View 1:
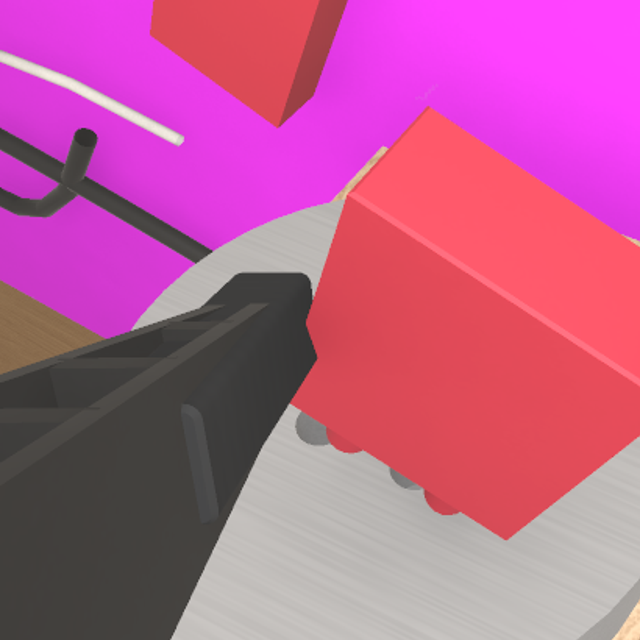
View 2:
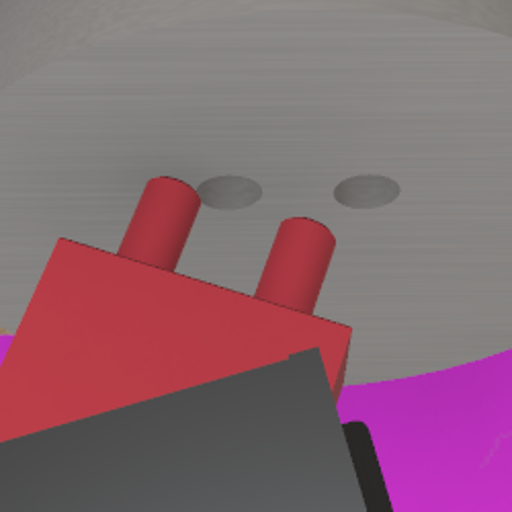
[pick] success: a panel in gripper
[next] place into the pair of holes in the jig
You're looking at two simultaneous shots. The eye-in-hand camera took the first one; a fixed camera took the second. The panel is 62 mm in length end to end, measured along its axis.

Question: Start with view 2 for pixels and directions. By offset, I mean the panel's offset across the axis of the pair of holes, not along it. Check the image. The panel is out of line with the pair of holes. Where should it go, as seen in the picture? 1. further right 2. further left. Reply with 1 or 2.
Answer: 1

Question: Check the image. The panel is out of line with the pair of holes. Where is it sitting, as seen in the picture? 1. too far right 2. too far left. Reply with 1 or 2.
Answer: 2

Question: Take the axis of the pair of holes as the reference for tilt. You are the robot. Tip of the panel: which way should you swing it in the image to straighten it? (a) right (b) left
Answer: b

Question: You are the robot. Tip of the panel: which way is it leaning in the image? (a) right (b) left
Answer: a

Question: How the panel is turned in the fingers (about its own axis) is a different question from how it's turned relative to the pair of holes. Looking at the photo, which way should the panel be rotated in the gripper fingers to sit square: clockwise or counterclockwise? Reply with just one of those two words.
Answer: counterclockwise

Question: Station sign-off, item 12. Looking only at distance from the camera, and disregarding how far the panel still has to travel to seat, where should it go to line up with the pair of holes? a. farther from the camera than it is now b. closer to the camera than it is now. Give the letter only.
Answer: a

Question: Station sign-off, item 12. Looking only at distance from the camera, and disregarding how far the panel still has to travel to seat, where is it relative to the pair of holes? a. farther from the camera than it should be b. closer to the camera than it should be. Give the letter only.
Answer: b
